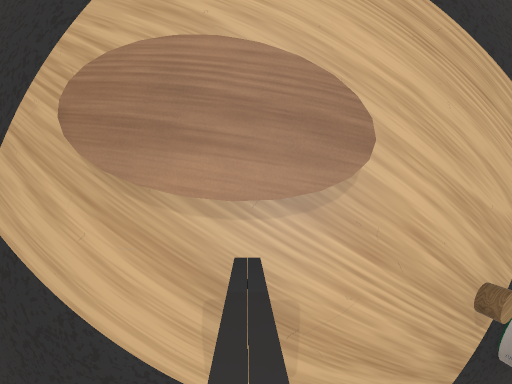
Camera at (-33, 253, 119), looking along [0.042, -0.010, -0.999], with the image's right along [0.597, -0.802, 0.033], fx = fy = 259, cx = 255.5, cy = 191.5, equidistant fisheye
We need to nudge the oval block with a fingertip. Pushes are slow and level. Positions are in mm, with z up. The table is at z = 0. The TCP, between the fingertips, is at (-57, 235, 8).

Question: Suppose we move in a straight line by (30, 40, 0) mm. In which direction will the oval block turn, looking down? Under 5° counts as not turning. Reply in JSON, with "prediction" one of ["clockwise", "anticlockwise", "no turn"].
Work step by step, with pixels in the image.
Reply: The push goes from (247, 267) to (214, 156).
In the image, it goes mostly up.
The center of mass is at (202, 114).
The push's line passes through the center of mass.
Pushing up, through the center of mass, slides it with almost no turn.
Answer: {"prediction": "no turn"}

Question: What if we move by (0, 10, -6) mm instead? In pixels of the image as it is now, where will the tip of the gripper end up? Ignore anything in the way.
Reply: (229, 250)
